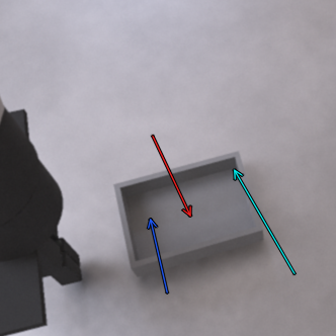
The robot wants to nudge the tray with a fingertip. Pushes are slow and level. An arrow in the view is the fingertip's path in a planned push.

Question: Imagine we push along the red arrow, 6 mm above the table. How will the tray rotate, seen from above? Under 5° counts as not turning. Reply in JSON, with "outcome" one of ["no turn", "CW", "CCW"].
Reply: {"outcome": "no turn"}

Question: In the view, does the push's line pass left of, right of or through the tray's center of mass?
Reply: Through it

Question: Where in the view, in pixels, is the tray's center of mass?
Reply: (189, 214)

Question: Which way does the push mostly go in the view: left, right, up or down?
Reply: down

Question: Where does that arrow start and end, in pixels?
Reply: From (152, 135) to (190, 215)
